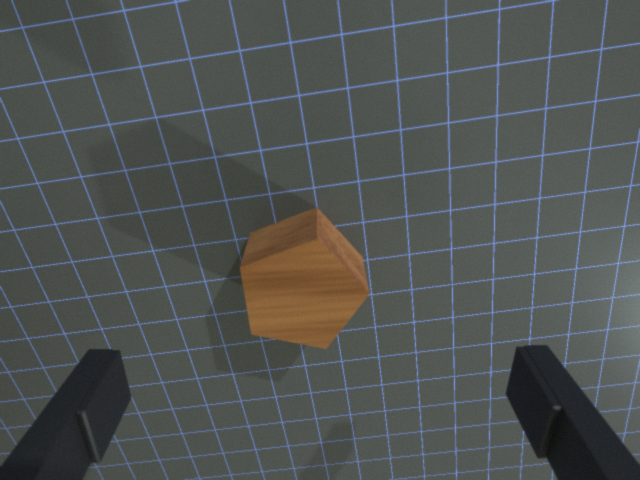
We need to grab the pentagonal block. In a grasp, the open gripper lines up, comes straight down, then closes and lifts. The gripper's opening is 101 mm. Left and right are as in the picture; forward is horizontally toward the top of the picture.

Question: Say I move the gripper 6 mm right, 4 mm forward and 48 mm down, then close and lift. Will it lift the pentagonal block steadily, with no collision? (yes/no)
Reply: yes

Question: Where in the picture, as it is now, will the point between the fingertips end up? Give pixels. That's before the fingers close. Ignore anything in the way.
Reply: [336, 269]

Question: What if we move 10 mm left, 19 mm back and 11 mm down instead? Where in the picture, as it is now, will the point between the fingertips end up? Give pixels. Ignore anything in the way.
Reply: [285, 394]

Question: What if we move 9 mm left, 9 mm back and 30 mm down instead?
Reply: [290, 331]
